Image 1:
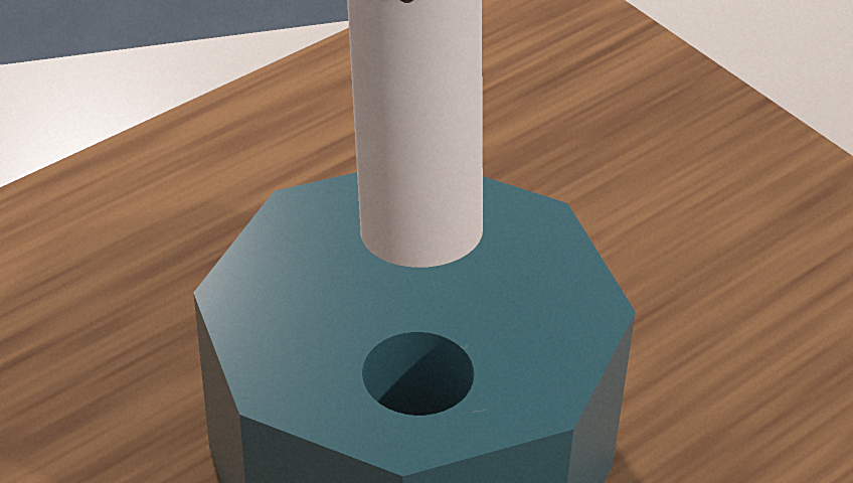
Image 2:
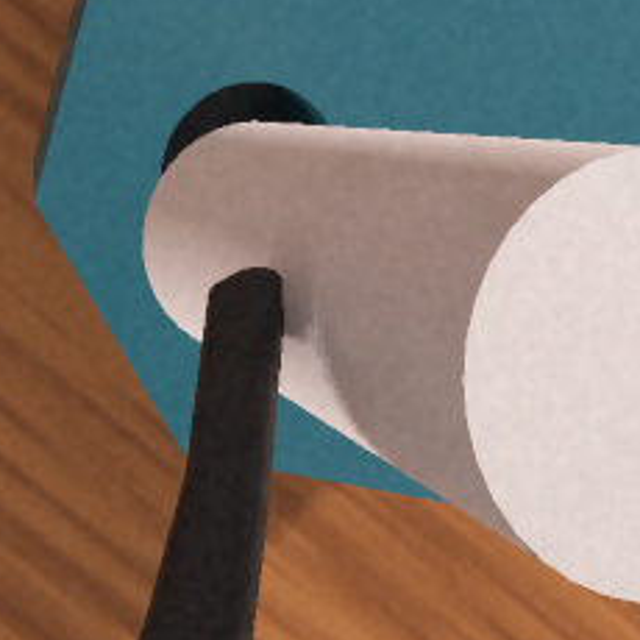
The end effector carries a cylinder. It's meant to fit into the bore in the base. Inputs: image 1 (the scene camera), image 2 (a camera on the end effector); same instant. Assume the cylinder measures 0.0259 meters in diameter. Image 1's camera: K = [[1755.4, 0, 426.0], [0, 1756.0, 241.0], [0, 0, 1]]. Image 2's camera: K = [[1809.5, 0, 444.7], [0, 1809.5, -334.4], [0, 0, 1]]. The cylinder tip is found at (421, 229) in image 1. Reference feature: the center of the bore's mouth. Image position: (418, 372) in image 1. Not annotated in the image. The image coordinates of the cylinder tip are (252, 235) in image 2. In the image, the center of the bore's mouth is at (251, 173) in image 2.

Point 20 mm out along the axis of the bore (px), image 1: (419, 313)
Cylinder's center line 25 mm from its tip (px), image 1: (418, 131)
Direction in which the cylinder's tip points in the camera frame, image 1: [0.02, 0.80, 0.60]
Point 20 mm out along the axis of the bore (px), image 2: (269, 190)
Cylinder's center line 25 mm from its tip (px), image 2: (306, 252)
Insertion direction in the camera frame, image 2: [-0.22, 0.16, 0.96]
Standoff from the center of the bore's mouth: 52 mm
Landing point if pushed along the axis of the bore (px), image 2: (210, 182)
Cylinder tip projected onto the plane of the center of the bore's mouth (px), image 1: (417, 392)
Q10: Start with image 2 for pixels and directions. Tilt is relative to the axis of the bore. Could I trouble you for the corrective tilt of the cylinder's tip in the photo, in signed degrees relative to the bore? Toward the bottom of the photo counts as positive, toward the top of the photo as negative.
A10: -4°
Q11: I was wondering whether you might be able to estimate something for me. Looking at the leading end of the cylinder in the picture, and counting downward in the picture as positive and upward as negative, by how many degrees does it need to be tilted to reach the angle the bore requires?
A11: -4°
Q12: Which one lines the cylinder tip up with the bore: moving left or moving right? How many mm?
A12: 6 mm right
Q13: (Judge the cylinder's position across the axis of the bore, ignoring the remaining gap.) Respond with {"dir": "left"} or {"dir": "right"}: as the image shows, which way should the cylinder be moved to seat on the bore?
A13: {"dir": "right"}
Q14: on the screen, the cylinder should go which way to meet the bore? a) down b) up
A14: b
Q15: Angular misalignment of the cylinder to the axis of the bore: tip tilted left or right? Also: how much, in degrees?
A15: 6° left
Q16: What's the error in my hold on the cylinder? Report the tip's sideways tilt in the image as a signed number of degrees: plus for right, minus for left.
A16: -6°
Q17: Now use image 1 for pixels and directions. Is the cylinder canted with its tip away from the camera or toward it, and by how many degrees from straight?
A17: Tip toward the camera, 7°
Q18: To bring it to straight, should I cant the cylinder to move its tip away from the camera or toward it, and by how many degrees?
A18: Tip away from the camera, 7°
